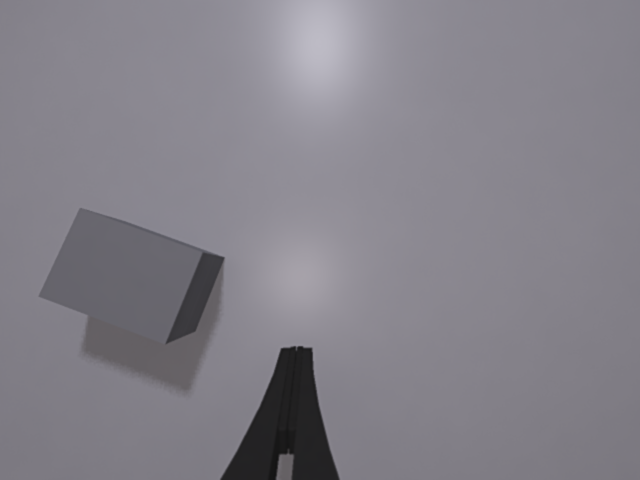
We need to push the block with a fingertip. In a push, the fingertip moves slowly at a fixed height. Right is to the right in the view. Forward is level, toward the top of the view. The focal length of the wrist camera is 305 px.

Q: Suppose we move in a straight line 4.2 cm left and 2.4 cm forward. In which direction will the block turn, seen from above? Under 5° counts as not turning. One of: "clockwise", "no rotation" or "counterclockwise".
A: no rotation
